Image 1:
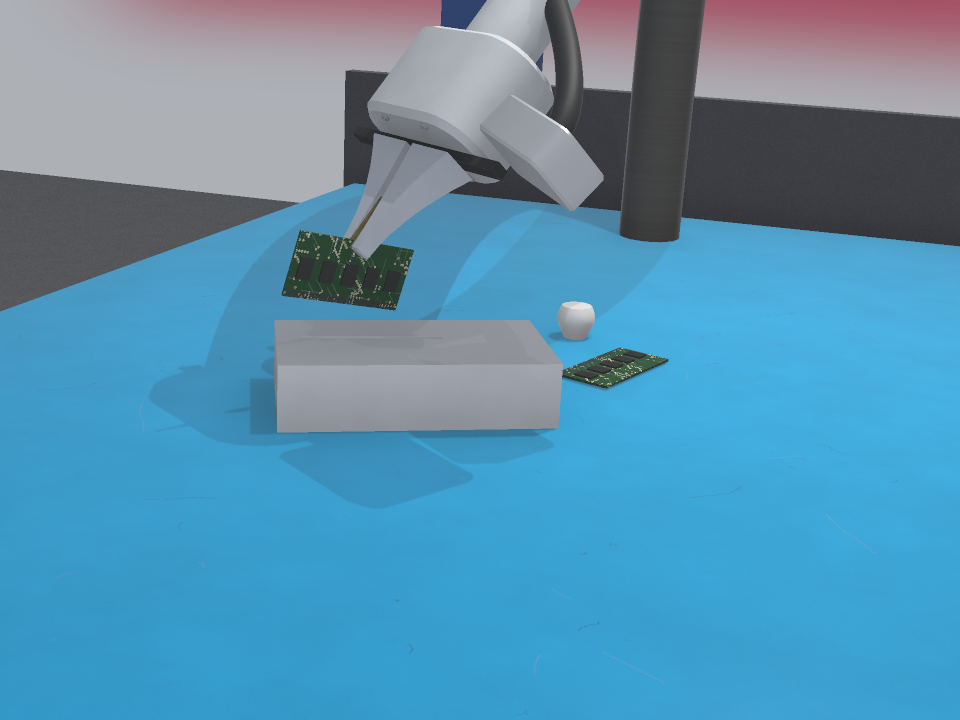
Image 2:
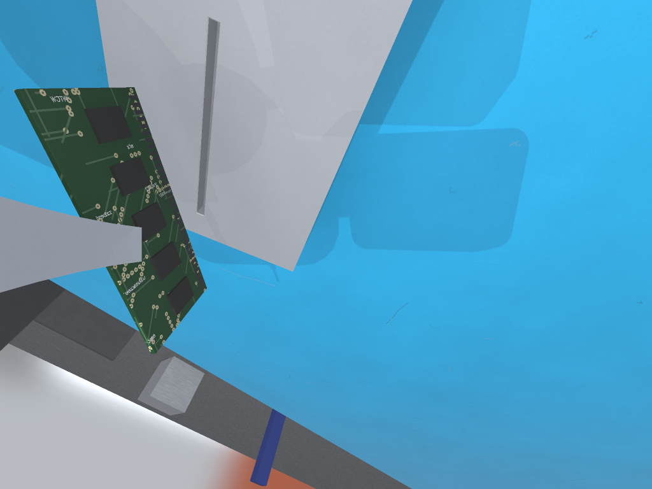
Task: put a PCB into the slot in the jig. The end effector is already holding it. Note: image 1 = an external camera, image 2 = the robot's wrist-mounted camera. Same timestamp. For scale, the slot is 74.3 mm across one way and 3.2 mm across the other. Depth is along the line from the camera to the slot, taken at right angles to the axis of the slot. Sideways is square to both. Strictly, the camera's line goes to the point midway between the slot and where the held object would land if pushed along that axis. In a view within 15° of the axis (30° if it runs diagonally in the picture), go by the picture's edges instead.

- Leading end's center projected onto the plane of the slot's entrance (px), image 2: (200, 176)
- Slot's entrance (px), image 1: (371, 337)
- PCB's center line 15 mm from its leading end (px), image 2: (147, 219)
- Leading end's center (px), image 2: (174, 202)
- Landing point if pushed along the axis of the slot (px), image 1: (339, 337)
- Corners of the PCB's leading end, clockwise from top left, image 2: (132, 93), (136, 92), (206, 284), (202, 284)
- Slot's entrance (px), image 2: (205, 139)

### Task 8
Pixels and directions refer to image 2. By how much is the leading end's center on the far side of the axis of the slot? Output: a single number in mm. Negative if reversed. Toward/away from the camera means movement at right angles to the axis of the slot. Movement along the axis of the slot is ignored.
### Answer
+15

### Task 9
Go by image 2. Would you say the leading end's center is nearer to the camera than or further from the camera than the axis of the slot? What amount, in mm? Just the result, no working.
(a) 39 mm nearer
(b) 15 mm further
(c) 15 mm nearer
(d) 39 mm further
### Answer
b
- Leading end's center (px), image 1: (340, 303)
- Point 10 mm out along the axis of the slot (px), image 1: (372, 319)

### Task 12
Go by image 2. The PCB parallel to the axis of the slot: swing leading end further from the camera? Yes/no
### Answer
No

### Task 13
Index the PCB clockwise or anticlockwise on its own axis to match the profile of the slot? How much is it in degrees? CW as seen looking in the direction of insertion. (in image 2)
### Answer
29 degrees clockwise
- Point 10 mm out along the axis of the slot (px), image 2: (190, 152)

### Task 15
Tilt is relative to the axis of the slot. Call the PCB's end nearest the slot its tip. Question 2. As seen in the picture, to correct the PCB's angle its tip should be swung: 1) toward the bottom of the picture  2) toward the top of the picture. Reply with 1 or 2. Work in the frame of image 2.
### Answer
2

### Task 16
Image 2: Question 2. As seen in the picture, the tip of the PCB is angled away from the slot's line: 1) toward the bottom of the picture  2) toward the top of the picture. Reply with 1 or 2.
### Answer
1
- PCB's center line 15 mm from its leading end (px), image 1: (348, 276)

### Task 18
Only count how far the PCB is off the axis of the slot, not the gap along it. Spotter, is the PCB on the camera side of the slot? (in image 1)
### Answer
Yes

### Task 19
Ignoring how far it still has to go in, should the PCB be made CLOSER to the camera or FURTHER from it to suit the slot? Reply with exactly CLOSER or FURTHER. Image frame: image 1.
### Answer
FURTHER
